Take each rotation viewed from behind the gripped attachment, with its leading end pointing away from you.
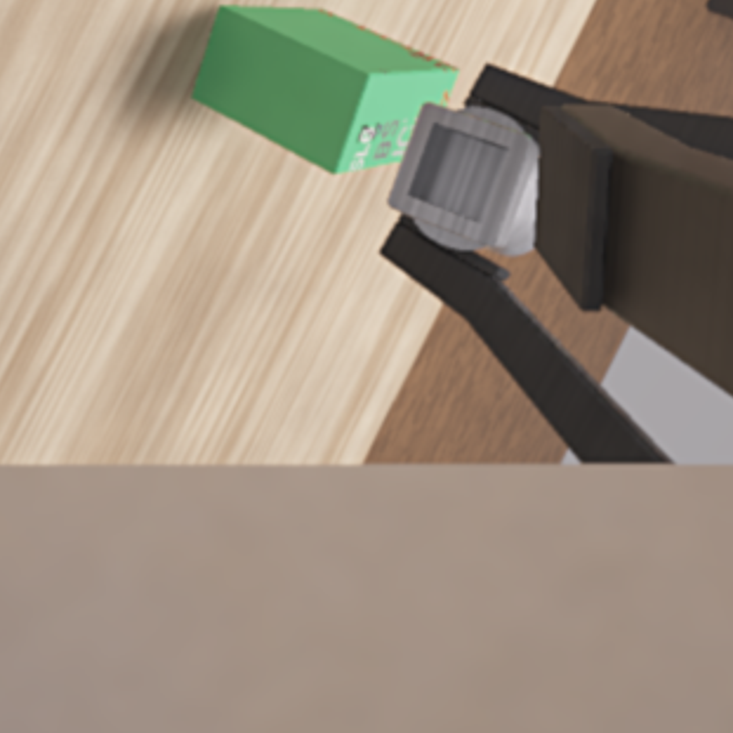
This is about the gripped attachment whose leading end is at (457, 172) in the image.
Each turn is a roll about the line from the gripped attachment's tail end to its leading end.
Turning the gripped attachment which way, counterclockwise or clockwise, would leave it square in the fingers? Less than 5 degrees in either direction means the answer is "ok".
counterclockwise
